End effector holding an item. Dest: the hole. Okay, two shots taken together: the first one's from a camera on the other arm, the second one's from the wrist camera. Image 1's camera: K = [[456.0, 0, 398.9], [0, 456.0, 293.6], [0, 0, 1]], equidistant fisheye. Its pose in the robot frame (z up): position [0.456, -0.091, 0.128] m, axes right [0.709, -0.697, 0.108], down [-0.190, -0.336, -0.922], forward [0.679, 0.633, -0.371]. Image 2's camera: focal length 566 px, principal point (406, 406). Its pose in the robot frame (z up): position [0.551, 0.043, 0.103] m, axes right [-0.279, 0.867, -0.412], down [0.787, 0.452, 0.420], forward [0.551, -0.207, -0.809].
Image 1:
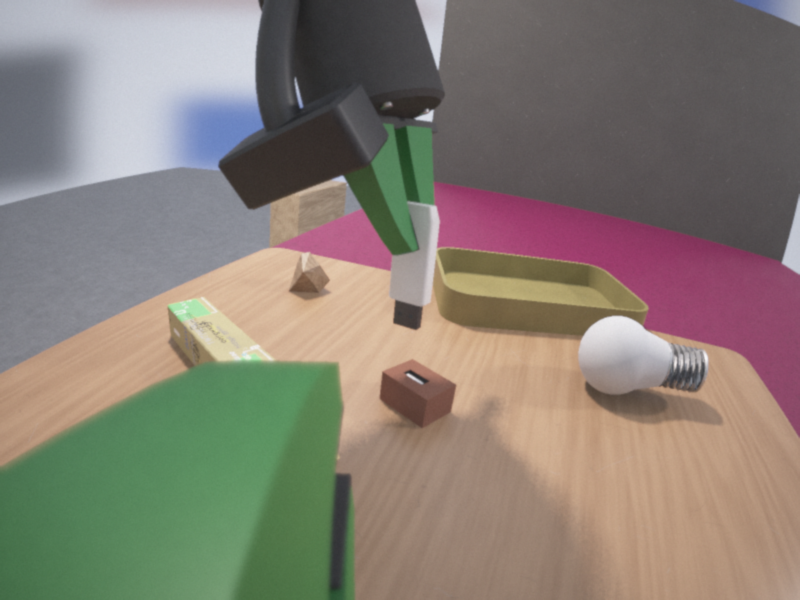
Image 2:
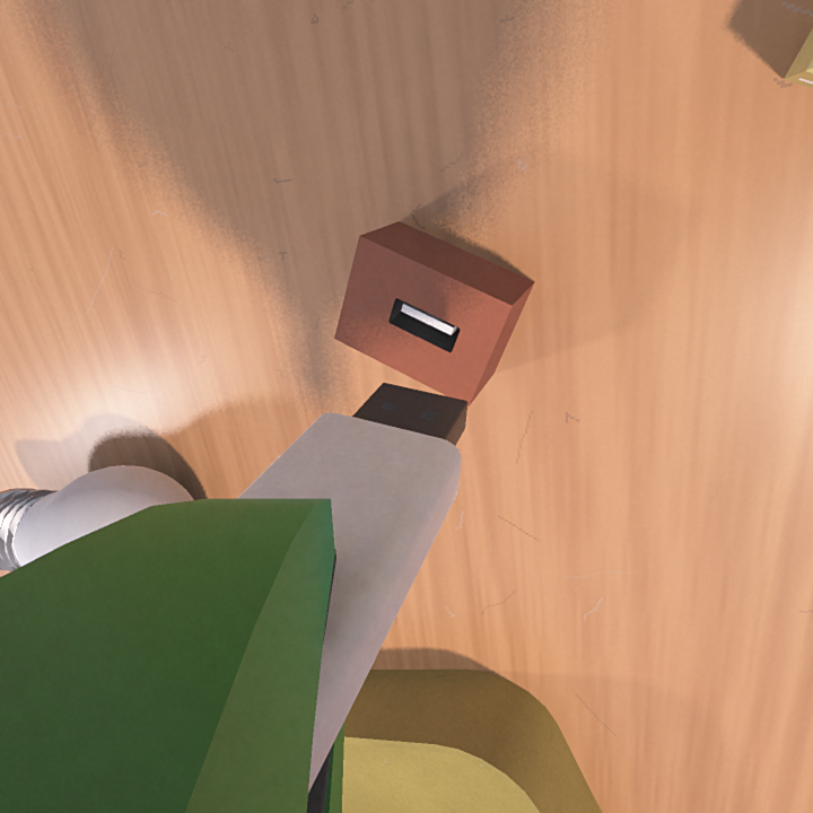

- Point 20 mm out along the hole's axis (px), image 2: (367, 369)

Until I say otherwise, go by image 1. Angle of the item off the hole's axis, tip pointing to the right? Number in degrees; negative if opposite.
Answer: +1
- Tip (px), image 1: (406, 325)
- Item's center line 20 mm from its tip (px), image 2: (358, 494)
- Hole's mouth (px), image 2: (423, 325)
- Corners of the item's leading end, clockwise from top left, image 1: (392, 323), (397, 320), (421, 327), (416, 330)
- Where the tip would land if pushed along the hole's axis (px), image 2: (475, 349)

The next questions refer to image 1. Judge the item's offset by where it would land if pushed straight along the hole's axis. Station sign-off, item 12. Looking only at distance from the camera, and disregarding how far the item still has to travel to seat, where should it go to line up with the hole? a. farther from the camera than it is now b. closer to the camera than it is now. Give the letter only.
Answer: b

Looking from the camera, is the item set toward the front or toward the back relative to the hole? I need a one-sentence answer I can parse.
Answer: It is set toward the back.
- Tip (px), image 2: (423, 405)
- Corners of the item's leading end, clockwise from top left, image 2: (382, 381), (468, 400), (465, 429), (382, 409)
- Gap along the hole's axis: 21.7 mm
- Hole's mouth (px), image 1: (416, 376)

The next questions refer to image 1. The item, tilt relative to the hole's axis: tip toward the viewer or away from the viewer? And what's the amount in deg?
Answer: Toward, 4°
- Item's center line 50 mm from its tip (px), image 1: (418, 212)

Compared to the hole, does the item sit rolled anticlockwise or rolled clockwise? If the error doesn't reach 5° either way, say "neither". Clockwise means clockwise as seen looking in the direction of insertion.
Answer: Anticlockwise

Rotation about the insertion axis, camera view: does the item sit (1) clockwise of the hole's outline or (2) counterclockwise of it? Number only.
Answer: 2
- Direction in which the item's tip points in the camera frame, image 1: [-0.09, 0.95, 0.31]
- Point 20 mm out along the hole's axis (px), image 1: (422, 337)

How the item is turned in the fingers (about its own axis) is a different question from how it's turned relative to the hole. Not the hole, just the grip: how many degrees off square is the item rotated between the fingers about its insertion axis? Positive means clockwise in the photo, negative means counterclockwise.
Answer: 3°

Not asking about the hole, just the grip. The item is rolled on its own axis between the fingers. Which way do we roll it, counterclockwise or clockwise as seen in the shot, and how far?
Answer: Counterclockwise, 3°
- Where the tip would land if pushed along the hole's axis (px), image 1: (401, 367)
